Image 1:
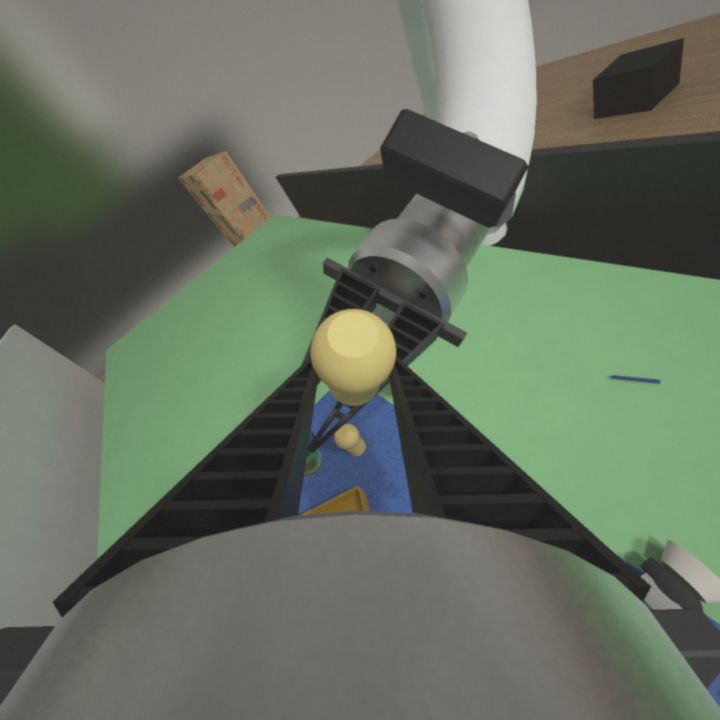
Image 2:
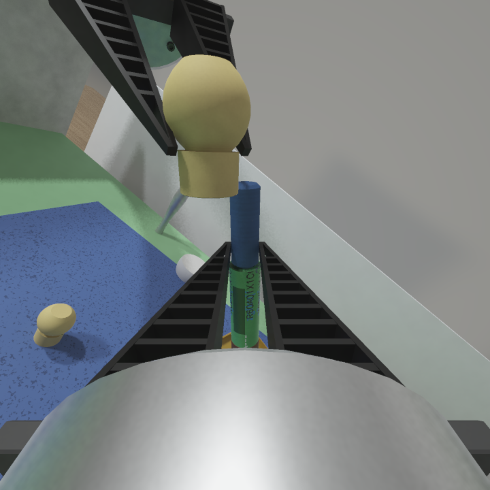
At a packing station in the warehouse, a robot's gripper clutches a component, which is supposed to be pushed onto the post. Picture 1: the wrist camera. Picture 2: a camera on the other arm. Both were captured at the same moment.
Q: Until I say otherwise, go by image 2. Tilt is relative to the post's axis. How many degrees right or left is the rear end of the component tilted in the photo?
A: 2° right.

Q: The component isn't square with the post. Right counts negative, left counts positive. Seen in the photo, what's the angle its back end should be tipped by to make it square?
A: 2°

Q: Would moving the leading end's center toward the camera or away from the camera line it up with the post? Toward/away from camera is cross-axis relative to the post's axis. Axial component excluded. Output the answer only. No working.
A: away

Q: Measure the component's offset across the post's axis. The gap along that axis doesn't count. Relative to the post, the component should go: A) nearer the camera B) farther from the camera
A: B

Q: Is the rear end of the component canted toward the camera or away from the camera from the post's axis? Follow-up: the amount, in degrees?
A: away, 1°
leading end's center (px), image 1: (353, 380)
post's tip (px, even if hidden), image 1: (286, 421)
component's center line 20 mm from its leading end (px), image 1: (353, 363)
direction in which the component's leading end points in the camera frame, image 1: [-0.01, 0.40, 0.92]
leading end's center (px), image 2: (209, 192)
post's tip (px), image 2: (245, 183)
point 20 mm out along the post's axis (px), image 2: (245, 143)
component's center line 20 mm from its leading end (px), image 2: (208, 140)
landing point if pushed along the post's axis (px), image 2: (209, 196)
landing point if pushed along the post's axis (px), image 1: (353, 381)

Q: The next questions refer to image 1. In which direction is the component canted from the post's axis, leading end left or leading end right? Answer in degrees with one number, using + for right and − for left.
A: 3

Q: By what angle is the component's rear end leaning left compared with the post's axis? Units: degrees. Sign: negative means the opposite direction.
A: 3
